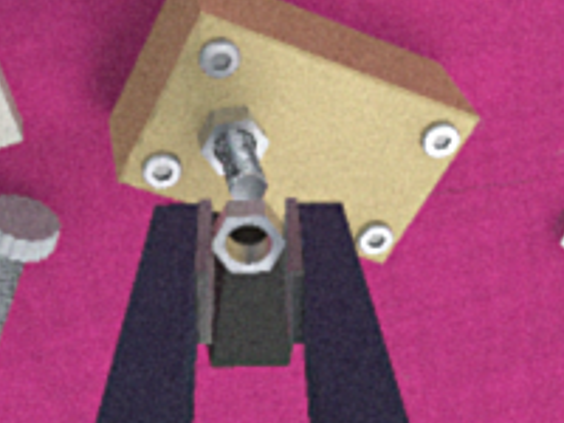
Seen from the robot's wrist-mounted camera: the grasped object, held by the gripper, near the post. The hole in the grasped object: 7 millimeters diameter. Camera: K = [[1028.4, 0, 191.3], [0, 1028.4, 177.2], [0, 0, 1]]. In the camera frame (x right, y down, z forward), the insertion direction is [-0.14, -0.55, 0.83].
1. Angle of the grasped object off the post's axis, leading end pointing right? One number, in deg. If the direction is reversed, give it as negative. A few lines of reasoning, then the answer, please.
Leading end at (248, 226)
10 mm back along its center line: (248, 263)
If it were straight, that would be at (260, 267)
The difference has a component of 10.6 px left
At about 7.03 px/mm, that's 10.6 / 7.03 = 1.5 mm
Its rear end leans asin(1.5 / 10) = 9° that way, so its leading end points right
So: 9
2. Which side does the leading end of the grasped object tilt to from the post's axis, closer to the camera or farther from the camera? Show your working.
Leading end at (248, 226)
10 mm back along its center line: (248, 263)
If it were straight, that would be at (260, 267)
The difference has a component of 6.6 px closer to the camera
At about 5.41 px/mm, that's 6.6 / 5.41 = 1.2 mm
Its rear end leans asin(1.2 / 10) = 7° that way, so its leading end points farther from the camera
So: farther
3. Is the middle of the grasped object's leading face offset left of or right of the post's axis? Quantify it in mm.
1.8 mm left
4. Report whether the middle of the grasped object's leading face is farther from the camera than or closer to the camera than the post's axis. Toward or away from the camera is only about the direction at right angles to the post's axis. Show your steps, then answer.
Leading end at (248, 226), post at (248, 189)
Gap along the axis ≈ 2.5 mm
Pushed straight on, it lands at (245, 216)
Its miss has a component of 24.9 px farther from the camera
Scale that way ≈ 5.32 px/mm
Offset = 24.9 / 5.32 = 4.7 mm
So: farther
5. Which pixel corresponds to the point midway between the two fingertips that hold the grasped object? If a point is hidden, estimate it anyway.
(248, 231)
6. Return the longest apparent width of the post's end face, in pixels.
39
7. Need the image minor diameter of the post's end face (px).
31
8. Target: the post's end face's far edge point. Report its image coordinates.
(253, 204)
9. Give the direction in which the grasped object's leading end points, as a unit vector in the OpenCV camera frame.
[0.04, -0.49, 0.87]
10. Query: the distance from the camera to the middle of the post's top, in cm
15.4 cm
